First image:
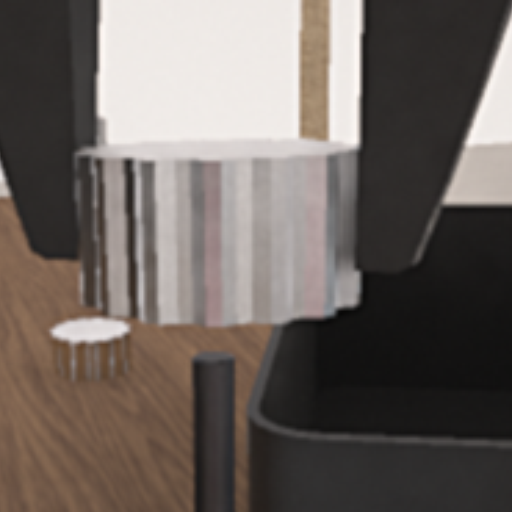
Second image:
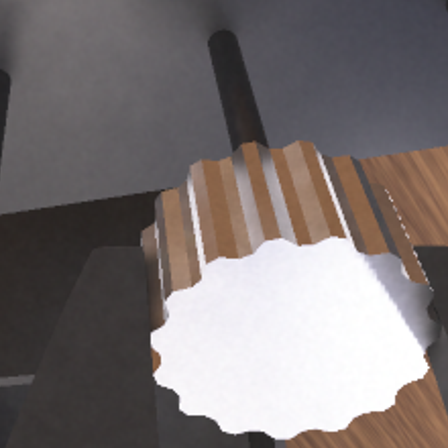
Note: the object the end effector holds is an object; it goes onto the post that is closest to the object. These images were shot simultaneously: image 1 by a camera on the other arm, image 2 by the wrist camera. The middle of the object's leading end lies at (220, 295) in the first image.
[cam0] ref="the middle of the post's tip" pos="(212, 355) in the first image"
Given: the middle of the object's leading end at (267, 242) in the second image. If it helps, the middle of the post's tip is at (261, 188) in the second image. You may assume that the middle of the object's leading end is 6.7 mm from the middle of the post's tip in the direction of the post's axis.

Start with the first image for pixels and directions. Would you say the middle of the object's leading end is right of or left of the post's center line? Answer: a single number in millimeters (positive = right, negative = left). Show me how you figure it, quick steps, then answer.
Leading end at (220, 295), post at (212, 355)
Gap along the axis ≈ 6.7 mm
Pushed straight on, it lands at (220, 348)
Its miss has a component of 7.8 px right
Scale that way ≈ 8.14 px/mm
Offset = 7.8 / 8.14 = 1.0 mm
=> 1.0
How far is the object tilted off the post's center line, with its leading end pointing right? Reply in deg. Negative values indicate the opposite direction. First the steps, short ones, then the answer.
Leading end at (220, 295)
10 mm back along its center line: (219, 213)
If it were straight, that would be at (219, 213)
The difference has a component of 0.0 px left
At about 8.31 px/mm, that's 0.0 / 8.31 = 0.0 mm
Its tail end leans asin(0.0 / 10) = 0° that way
=> 0
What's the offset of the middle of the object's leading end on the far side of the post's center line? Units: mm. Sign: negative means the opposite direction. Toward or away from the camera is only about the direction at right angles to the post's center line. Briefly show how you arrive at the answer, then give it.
The first image: leading end at (220, 295), post at (212, 355)
The second image: leading end at (267, 242), post at (261, 188)
Let g be the gap along the axis, d the offset away from the first image's camera, and s the offset to the right in the first image
s ≈ 1.0 mm
In the first image it looks 7.4 mm out along the axis: 0.97 g + 0.25 d = 7.4
In the second image it looks 7.2 mm out along the axis: 0.64 g + 0.76 d - 0.01 s = 7.2
Solving: g = 6.6 mm, d = 3.9 mm
=> 3.9
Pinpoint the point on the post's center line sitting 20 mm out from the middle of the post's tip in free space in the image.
(210, 189)
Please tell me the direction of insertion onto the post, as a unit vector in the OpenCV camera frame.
[0.02, 0.96, 0.27]
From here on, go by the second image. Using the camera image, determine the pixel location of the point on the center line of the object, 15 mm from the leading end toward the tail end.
(289, 327)
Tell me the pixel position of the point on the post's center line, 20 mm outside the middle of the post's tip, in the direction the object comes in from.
(288, 294)
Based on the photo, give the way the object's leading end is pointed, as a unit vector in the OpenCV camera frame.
[0.00, -0.52, 0.85]
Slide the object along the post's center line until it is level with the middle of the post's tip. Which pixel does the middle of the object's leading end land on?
(259, 210)
